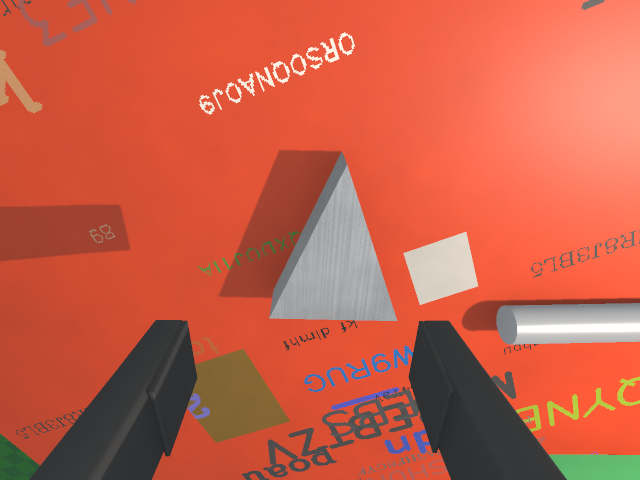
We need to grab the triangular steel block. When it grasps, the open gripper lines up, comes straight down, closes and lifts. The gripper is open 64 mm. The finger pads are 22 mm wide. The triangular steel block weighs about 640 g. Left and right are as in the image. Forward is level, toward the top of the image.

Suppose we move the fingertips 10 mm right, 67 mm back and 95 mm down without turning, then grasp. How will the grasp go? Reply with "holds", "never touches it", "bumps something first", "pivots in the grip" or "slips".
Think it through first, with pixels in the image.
Open fingertips: (272, 321) and (376, 321)
Their height above the table: 9 mm
Way in: clear.
Between the pads: nothing. They close 4 mm to the side of it.
Answer: never touches it

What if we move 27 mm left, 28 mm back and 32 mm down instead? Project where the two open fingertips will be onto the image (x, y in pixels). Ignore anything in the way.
(160, 348) and (319, 347)

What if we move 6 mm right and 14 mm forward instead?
(207, 311) and (441, 311)

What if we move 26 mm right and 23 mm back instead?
(287, 403) and (484, 402)

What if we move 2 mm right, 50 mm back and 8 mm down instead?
(227, 436) and (397, 434)
